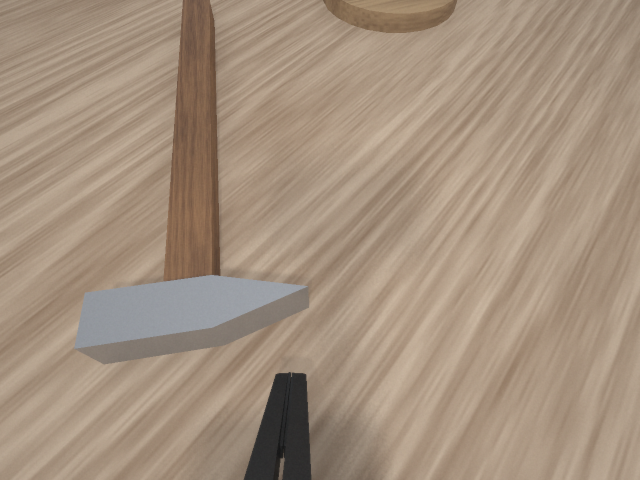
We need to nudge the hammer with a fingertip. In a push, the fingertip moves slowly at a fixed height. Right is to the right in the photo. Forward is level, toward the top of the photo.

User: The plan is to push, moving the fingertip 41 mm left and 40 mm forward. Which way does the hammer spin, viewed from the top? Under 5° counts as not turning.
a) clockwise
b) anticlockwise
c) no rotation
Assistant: c

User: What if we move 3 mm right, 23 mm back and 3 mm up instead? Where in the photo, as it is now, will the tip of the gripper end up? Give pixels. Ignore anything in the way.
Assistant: (297, 453)

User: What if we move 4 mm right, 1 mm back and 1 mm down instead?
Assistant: (302, 381)
